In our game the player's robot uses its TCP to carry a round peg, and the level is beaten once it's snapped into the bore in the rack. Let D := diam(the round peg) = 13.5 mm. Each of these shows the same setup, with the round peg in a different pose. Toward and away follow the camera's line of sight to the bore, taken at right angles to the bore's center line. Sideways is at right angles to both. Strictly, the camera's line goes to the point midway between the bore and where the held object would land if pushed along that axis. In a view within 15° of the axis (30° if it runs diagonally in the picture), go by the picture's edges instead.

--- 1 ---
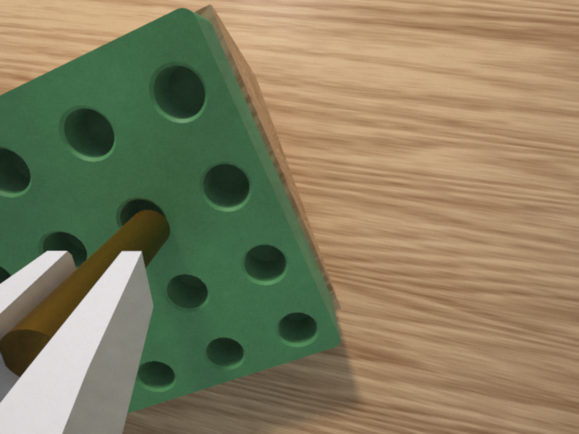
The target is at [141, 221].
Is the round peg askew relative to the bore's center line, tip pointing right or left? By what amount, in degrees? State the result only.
right, 2°
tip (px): [150, 228]

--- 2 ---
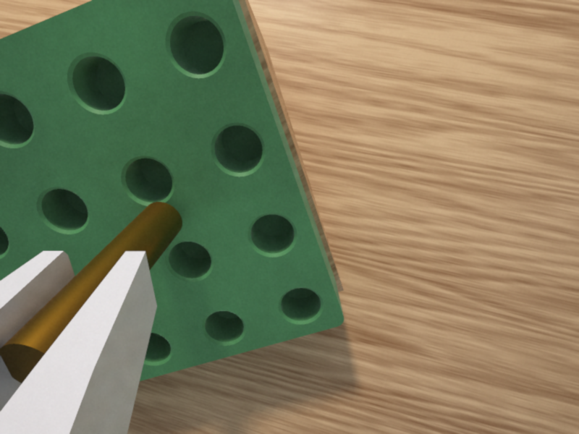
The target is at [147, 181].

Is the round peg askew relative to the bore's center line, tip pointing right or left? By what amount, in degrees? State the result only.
right, 8°
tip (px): [163, 219]

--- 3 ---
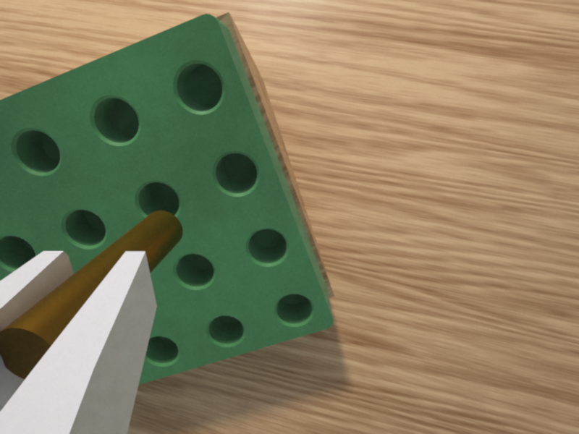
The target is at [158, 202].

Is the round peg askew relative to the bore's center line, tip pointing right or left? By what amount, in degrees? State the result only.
right, 8°
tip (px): [164, 228]
